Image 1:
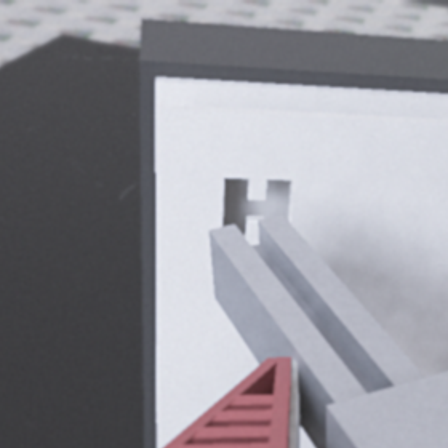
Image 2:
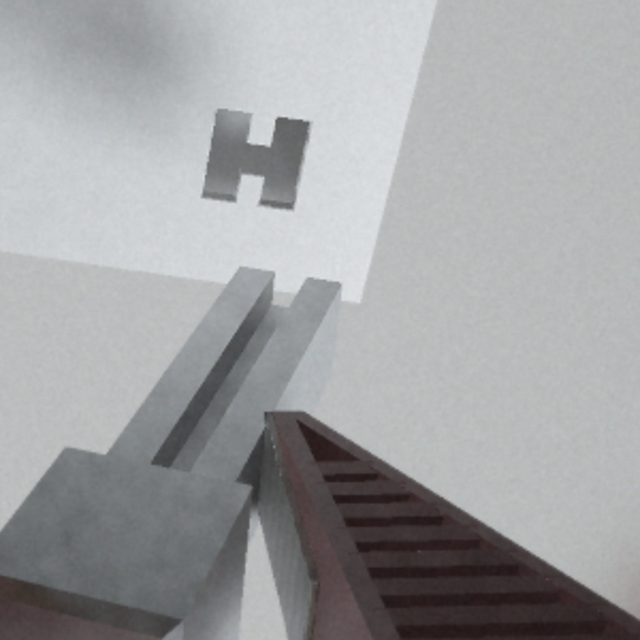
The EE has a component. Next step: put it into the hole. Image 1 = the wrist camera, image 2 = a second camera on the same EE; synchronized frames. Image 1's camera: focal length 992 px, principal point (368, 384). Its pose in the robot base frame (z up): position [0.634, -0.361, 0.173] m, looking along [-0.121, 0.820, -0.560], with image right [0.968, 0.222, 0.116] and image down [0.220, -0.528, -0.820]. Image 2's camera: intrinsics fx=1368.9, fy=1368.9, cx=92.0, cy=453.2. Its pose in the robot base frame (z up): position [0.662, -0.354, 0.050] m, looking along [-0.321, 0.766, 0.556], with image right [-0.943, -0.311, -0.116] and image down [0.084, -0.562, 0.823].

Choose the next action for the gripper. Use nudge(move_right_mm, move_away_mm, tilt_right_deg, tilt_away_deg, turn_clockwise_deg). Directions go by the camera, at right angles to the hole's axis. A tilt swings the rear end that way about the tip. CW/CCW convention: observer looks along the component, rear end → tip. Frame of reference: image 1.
nudge(2.4, 6.5, -16, -4, 6)
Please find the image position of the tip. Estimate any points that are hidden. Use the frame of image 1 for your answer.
(248, 256)
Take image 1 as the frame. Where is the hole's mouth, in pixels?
(257, 211)
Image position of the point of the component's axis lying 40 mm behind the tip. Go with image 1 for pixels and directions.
(385, 436)
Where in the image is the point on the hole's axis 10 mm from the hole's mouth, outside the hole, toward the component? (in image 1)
(262, 240)
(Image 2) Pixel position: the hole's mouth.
(255, 160)
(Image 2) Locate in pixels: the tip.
(286, 321)
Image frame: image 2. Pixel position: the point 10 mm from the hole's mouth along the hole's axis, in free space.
(256, 195)
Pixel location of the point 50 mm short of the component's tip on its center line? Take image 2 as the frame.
(111, 616)
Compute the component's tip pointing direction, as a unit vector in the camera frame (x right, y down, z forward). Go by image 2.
[0.35, -0.49, 0.80]
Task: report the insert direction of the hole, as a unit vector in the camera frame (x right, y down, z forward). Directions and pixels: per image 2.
[0.08, -0.55, 0.83]
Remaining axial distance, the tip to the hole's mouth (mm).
26.5 mm
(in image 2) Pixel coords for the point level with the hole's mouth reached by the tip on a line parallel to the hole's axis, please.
(278, 212)
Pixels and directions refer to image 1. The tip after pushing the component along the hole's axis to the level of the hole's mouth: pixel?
(234, 175)
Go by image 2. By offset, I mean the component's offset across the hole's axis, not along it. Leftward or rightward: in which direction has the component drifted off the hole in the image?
Rightward
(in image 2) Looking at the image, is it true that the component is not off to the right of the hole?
No
